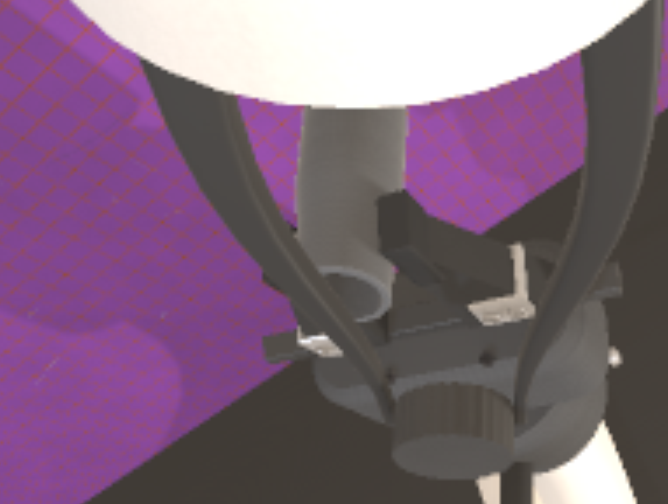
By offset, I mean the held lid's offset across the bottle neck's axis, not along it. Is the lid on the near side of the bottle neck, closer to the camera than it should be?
No

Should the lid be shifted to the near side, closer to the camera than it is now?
Yes

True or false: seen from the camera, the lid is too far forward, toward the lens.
False

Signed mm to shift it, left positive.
29.4 mm

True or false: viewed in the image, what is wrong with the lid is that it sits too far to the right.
True
